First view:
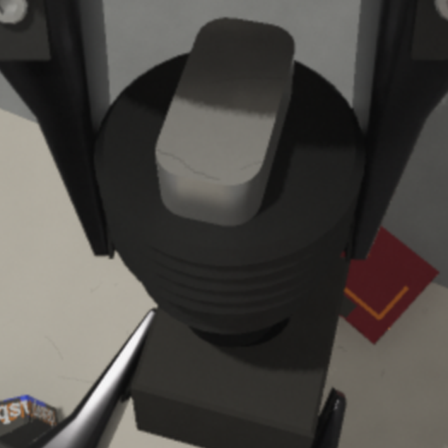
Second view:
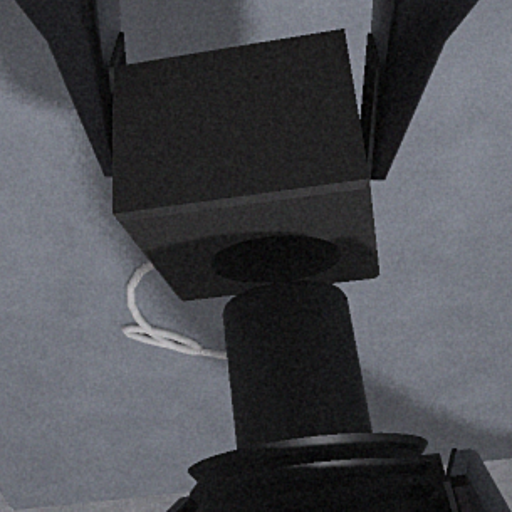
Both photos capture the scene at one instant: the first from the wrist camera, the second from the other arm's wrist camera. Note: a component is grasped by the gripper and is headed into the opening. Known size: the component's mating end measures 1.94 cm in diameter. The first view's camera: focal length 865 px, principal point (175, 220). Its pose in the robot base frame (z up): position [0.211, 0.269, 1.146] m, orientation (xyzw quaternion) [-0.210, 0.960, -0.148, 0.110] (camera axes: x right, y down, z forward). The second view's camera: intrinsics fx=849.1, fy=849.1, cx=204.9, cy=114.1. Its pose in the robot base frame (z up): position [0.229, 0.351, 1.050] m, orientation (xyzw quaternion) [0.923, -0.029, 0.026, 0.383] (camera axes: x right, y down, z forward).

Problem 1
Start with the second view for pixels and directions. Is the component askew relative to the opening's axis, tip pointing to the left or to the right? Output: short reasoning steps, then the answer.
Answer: Tip at (284, 302)
20 mm back along its center line: (303, 437)
If it were straight, that would be at (297, 438)
The difference has a component of 6.0 px to the right
At about 7.02 px/mm, that's 6.0 / 7.02 = 0.9 mm
Its tail end leans asin(0.9 / 20) = 3° that way, so its tip points to the left
Answer: Left
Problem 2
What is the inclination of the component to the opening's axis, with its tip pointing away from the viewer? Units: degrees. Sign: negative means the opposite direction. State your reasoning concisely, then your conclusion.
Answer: If it were straight, the component would be seen about 73° from end-on
It's seen about 72° from end-on
Its tail end leans 73 - 72 = 1° toward the viewer, so its tip points away from the viewer
Answer: 1
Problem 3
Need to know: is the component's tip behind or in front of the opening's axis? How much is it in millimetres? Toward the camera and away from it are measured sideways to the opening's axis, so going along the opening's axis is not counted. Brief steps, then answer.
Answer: The second view: tip at (284, 302), opening at (275, 260)
The first view: tip at (229, 304), opening at (242, 298)
Let g be the gap along the axis, d the offset away from the second view's camera, and s the offset to the right in the second view
s ≈ 0.7 mm
In the second view it looks 6.4 mm out along the axis: 0.94 g + 0.35 d = 6.4
In the first view it looks -1.5 mm out along the axis: 0.46 g + 0.87 d + 0.21 s = -1.5
Solving: g = 9.4 mm, d = -6.8 mm
Answer: In front, 6.8 mm
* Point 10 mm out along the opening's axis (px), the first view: (244, 275)
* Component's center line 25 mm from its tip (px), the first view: (229, 239)
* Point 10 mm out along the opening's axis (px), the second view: (281, 319)
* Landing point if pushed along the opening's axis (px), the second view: (278, 245)
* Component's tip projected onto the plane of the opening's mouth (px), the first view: (228, 324)
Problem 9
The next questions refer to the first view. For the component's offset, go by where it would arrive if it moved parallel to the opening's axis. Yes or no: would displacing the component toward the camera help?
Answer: No
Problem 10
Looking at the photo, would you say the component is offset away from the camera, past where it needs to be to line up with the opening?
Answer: No
